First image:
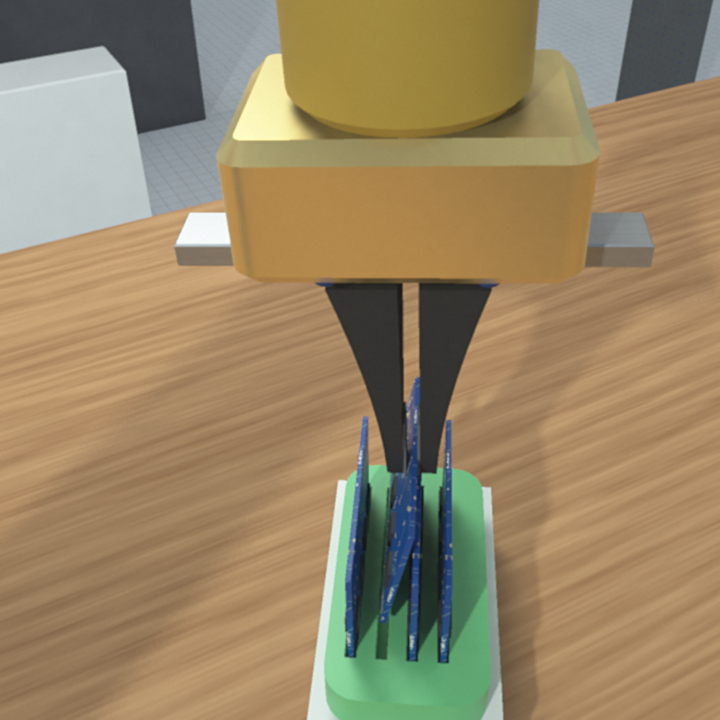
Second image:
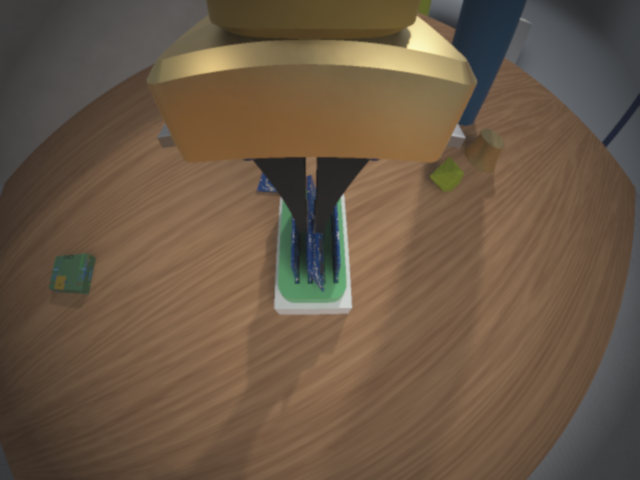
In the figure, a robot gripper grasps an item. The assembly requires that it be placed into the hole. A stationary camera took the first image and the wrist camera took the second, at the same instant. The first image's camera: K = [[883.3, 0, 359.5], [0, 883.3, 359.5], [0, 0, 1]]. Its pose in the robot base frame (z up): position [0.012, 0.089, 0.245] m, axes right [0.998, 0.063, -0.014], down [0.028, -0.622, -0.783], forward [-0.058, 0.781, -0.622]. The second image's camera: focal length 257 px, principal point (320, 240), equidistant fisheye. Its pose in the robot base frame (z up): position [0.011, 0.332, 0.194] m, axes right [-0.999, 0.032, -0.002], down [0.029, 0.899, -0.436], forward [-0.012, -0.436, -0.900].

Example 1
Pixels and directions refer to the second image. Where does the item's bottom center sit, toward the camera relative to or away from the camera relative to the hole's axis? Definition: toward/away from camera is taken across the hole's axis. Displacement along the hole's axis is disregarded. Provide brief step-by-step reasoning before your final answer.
The second image: bottom at (322, 247), hole at (322, 239)
The first image: bottom at (388, 535), hole at (387, 565)
Let g be the gap along the axis, d the offset away from the second image's camera, and s the offset to the right in the second image
s ≈ 0.4 mm
In the second image it looks -4.8 mm out along the axis: 0.44 g + 0.9 d = -4.8
In the first image it looks 8.8 mm out along the axis: 0.62 g - 0.78 d + 0.06 s = 8.8
Solving: g = 4.6 mm, d = -7.6 mm
So: toward
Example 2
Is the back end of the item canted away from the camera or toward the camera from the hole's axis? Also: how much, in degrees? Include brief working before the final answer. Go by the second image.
Bottom at (322, 247)
30 mm back along its center line: (312, 224)
If it were straight, that would be at (322, 224)
The difference has a component of 0.4 px away from the camera
At about 1.57 px/mm, that's 0.4 / 1.57 = 0.3 mm
Its back end leans asin(0.3 / 30) = 1° that way, so its bottom points toward the camera
So: 1° away
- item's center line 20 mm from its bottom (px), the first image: (402, 491)
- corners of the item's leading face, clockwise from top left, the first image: (390, 463), (395, 464), (385, 620), (379, 619)
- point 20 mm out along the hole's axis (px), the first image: (387, 520)
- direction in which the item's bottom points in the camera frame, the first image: [-0.17, 0.75, 0.64]
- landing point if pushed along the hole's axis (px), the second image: (322, 249)
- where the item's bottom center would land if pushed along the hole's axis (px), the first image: (388, 545)
